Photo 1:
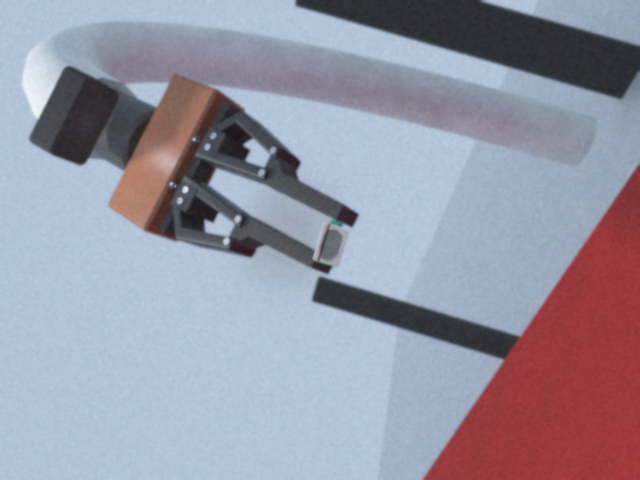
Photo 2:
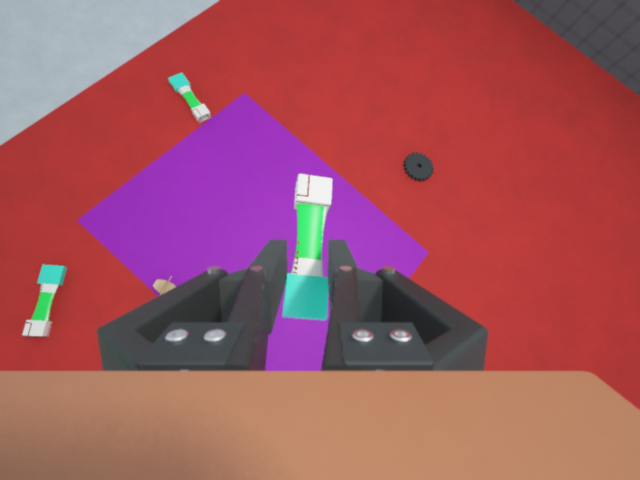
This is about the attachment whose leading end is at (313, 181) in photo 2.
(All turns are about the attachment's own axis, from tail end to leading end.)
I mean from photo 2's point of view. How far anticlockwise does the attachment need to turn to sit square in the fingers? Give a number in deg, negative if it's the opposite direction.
11
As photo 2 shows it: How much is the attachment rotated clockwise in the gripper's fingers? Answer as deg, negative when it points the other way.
11
